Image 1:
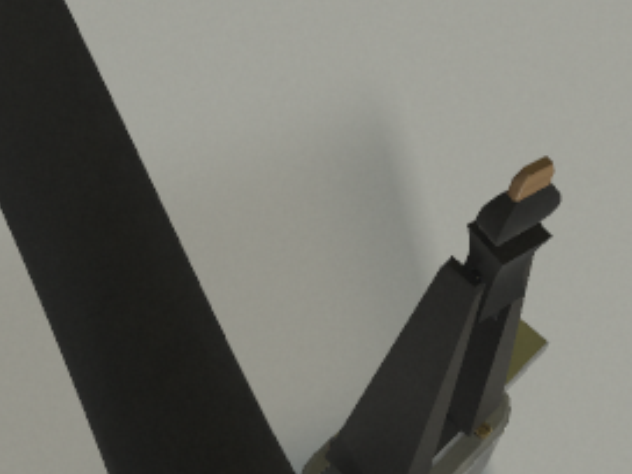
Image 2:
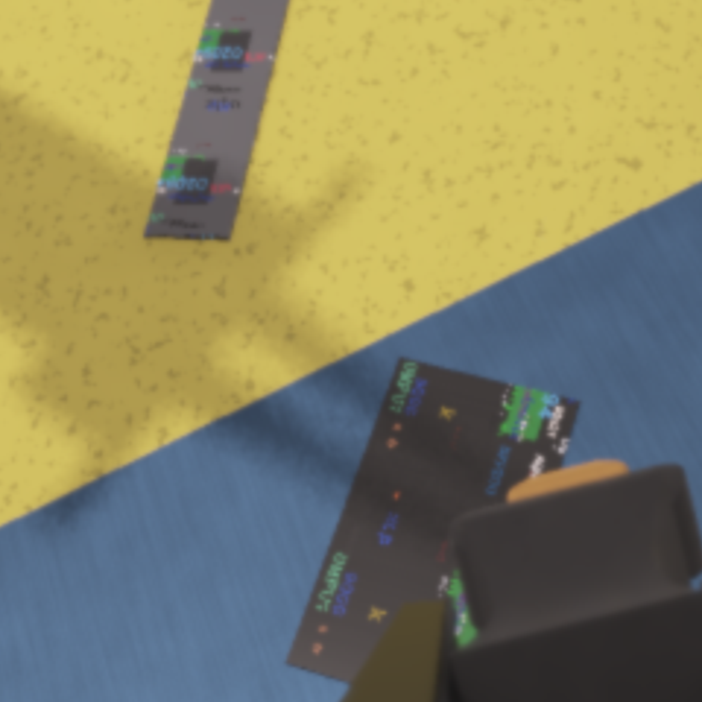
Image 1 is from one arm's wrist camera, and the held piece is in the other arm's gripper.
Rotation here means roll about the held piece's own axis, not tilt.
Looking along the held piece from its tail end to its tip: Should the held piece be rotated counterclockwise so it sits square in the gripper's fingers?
No
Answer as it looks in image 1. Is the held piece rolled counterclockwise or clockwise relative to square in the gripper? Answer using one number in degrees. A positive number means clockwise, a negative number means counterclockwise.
11
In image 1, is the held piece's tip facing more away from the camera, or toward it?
Toward
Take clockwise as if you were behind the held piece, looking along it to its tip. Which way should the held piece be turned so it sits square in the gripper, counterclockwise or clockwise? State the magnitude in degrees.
Clockwise, 11°
